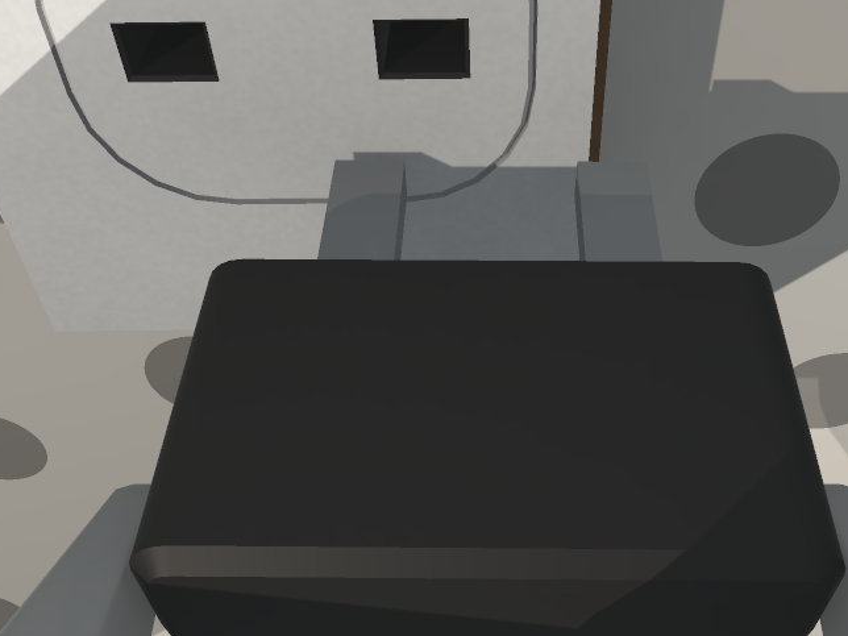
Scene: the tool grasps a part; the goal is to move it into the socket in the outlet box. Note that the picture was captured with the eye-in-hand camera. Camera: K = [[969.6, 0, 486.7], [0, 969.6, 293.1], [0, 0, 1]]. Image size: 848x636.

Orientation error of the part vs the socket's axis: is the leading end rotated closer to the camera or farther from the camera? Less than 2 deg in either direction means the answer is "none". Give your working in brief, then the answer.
If it were straight, the part would be seen about 37° from end-on
It's seen about 40° from end-on
Its back end leans 40 - 37 = 3° farther from the camera, so its leading end points closer to the camera
=> closer

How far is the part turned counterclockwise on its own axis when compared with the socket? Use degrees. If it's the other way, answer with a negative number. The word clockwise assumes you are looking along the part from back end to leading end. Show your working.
Across its leading end, its midline runs from [338, 173] to [643, 175]
Matched to the socket, that would run from [338, 175] to [643, 173]
So it's rolled about 1° clockwise
=> -1

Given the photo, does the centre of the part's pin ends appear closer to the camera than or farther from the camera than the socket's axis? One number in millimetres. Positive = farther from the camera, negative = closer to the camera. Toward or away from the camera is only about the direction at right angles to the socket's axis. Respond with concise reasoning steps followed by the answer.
Leading end at [490, 174], socket at [294, 51]
Gap along the axis ≈ 1.7 mm
Pushed straight in, it lands at [490, 163]
Its miss has a component of 83.8 px farther from the camera
Scale that way ≈ 9.4 px/mm
Offset = 83.8 / 9.4 = 8.9 mm
=> 8.9
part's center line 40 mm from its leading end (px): [486, 575]
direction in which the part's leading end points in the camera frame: [0.01, -0.73, 0.68]
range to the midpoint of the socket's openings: 8.7 cm
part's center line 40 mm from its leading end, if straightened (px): [492, 560]
